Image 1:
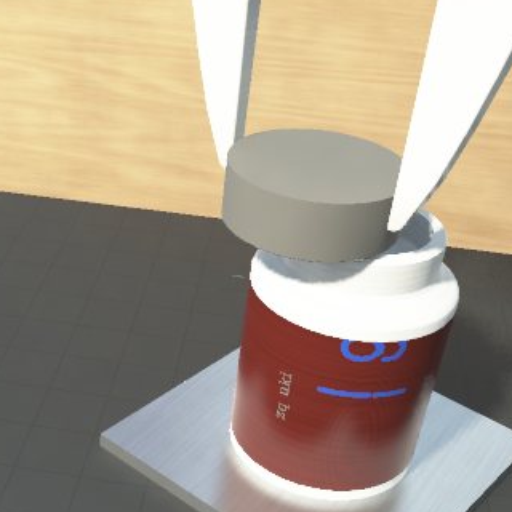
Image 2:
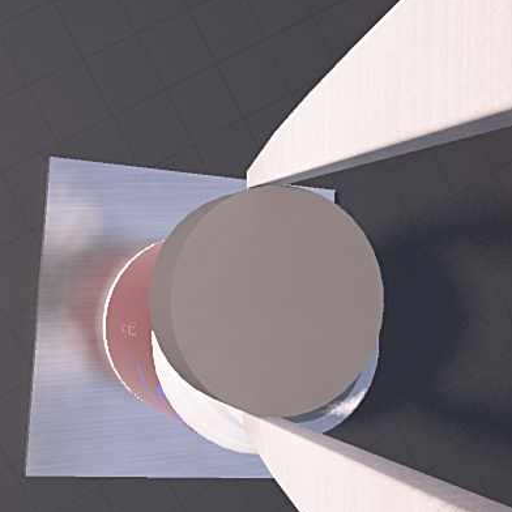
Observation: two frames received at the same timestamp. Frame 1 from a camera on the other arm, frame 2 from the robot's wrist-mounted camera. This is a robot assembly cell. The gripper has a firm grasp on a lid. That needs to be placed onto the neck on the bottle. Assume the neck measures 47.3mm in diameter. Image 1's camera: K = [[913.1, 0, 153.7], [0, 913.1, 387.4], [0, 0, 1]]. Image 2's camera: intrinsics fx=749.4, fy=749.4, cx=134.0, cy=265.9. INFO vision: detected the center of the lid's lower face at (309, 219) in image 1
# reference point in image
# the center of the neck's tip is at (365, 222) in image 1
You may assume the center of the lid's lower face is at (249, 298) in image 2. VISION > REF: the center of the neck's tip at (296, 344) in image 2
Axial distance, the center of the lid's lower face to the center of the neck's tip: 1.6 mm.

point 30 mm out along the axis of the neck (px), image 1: (386, 121)
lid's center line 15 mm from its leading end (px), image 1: (317, 170)
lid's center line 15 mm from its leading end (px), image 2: (277, 300)
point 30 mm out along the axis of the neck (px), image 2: (363, 356)
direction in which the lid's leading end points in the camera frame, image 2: [-0.25, 0.02, 0.97]
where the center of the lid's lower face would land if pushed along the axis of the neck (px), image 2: (247, 298)
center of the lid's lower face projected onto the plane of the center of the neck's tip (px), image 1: (308, 224)
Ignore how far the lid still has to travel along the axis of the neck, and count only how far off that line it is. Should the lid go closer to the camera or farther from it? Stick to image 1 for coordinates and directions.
Farther
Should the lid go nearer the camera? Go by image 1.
No
